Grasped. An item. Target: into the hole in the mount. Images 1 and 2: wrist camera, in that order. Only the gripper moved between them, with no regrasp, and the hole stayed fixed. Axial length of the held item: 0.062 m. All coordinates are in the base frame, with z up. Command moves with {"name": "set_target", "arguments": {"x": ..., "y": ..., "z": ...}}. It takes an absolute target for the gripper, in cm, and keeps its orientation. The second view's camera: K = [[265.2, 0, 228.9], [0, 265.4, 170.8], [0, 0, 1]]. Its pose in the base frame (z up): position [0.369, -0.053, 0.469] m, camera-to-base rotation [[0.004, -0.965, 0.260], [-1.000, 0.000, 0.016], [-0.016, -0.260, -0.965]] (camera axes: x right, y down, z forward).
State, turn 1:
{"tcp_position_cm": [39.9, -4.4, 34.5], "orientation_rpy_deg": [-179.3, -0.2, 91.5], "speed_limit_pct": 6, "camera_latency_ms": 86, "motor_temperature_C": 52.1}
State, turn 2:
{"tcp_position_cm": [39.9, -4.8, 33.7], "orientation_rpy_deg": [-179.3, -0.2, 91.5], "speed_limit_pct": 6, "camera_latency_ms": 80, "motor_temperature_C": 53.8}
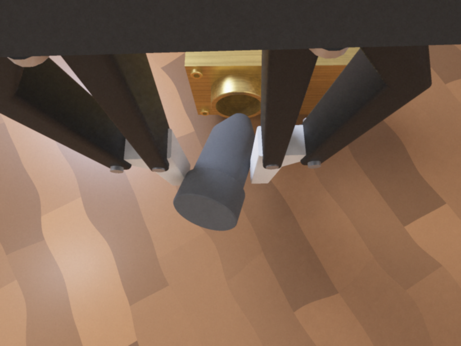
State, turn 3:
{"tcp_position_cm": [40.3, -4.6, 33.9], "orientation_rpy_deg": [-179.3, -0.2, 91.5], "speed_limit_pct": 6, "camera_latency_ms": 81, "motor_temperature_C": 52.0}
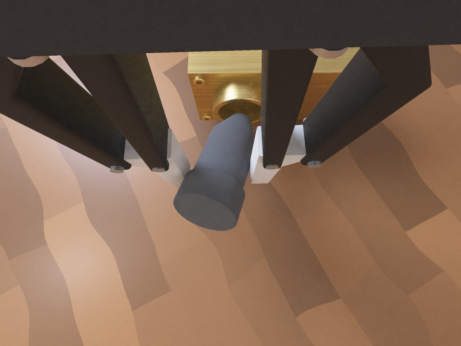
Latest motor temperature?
52.0 C
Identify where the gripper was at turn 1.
[39.9, -4.4, 34.5]
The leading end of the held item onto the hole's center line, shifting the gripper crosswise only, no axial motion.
{"name": "set_target", "arguments": {"x": 40.3, "y": -4.6, "z": 33.8}}
